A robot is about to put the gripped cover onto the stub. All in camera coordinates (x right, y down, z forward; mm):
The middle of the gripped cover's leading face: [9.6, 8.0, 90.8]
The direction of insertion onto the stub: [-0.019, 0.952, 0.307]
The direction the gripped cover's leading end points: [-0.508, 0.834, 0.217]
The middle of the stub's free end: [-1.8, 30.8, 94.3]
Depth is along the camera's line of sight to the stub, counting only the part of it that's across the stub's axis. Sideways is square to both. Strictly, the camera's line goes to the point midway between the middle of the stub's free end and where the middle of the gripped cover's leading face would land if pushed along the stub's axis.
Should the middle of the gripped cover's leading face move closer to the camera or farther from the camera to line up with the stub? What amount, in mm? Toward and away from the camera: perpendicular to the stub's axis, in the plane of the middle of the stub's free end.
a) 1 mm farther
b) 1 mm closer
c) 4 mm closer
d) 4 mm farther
c
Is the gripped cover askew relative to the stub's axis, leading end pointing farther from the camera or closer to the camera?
closer
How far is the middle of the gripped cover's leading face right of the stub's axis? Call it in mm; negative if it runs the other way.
11
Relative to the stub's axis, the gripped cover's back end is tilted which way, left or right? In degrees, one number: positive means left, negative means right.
-29
